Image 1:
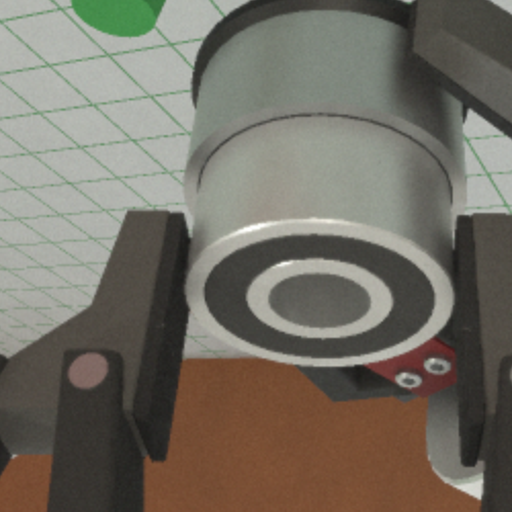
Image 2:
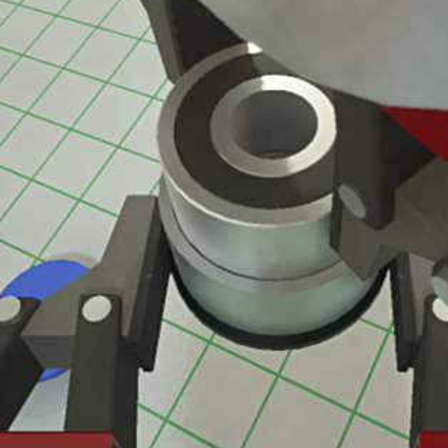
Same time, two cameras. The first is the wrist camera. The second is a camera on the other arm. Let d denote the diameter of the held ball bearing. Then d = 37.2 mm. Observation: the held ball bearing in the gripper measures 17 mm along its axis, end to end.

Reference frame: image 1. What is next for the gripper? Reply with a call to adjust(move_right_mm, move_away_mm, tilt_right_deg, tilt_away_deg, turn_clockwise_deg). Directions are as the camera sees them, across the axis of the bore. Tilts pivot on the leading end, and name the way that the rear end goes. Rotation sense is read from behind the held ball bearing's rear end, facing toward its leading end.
adjust(0.0, 0.0, 0, 0, 0)
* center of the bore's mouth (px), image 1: (325, 199)
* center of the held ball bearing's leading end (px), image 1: (325, 200)
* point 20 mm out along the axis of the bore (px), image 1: (318, 316)
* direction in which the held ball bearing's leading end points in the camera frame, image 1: [0.02, -0.74, 0.67]
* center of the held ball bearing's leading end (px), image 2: (277, 182)
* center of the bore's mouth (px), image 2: (277, 182)
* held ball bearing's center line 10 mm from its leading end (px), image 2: (275, 149)
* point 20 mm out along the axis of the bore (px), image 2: (273, 113)
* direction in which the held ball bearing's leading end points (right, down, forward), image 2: [-0.02, 0.61, 0.79]
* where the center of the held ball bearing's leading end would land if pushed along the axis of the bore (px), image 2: (277, 182)
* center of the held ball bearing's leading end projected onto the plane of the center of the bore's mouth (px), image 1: (325, 199)
